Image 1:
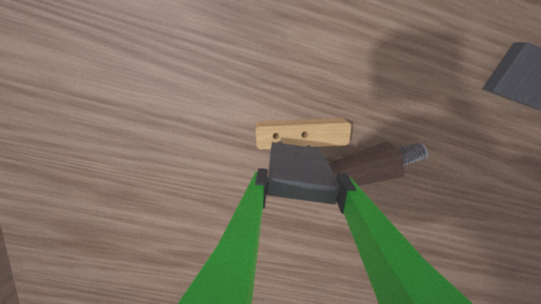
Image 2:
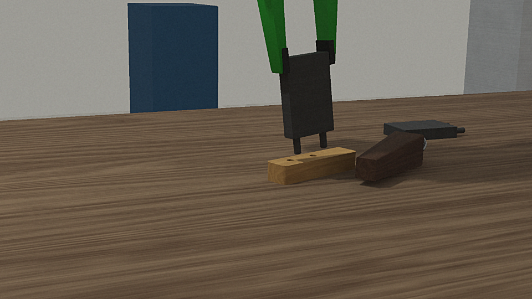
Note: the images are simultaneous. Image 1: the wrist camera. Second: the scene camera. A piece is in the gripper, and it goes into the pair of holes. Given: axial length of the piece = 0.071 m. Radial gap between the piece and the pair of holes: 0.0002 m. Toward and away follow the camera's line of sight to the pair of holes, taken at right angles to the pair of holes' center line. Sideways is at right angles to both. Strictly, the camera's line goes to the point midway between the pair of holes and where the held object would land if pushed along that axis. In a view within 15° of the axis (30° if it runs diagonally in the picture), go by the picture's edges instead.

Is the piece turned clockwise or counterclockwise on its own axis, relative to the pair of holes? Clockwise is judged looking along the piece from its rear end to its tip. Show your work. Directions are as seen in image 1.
Across its tip, its midline runs from [276, 143] to [311, 148]
Matched to the pair of holes, that would run from [276, 146] to [311, 145]
So it's rolled about 9° clockwise
So: clockwise

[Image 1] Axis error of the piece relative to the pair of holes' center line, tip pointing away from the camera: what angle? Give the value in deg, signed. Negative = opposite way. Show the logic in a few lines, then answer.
Tip at [293, 146]
50 mm back along its center line: [299, 173]
If it were straight, that would be at [305, 178]
The difference has a component of 6.1 px toward the camera
At about 1.38 px/mm, that's 6.1 / 1.38 = 4.4 mm
Its rear end leans asin(4.4 / 50) = 5° that way, so its tip points away from the camera
So: 5

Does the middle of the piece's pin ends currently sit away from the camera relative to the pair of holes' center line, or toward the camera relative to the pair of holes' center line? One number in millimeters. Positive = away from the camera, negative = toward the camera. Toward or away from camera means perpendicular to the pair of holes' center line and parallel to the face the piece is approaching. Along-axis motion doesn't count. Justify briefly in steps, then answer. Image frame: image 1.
Image 1: tip at [293, 146], pair of holes at [290, 135]
Image 2: tip at [310, 150], pair of holes at [302, 157]
Let g be the gap along the axis, d the offset away from image 1's camera, and s the offset to the right in image 1
s ≈ -0.1 mm
In image 1 it looks 9.1 mm out along the axis: 0.38 g + 0.93 d = 9.1
In image 2 it looks 5.5 mm out along the axis: 0.97 g - 0.1 d + 0.21 s = 5.5
Solving: g = 6.4 mm, d = 7.2 mm
So: 7.2

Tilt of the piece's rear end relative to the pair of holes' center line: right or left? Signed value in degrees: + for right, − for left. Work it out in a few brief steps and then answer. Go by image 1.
Tip at [293, 146]
50 mm back along its center line: [299, 173]
If it were straight, that would be at [305, 178]
The difference has a component of 4.3 px left
At about 1.63 px/mm, that's 4.3 / 1.63 = 2.6 mm
Its rear end leans asin(2.6 / 50) = 3° that way, so its tip points right
So: -3

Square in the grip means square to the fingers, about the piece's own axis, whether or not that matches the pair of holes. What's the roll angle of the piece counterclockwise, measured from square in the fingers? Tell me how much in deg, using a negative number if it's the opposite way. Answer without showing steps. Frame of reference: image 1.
-5

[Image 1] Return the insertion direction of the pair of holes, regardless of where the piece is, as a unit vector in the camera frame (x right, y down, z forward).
[-0.03, -0.42, 0.91]

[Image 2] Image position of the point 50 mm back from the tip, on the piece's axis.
[305, 83]

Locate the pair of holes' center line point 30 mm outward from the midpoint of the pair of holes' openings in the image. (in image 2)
[303, 118]

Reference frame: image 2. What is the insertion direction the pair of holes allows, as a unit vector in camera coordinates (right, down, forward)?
[-0.02, 0.98, 0.22]

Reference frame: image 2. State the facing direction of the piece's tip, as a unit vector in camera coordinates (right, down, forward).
[0.09, 0.97, 0.22]

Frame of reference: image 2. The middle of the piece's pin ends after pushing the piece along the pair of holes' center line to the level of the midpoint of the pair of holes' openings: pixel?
[310, 159]

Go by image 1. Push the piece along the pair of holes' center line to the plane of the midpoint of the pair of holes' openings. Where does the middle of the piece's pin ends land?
[292, 142]
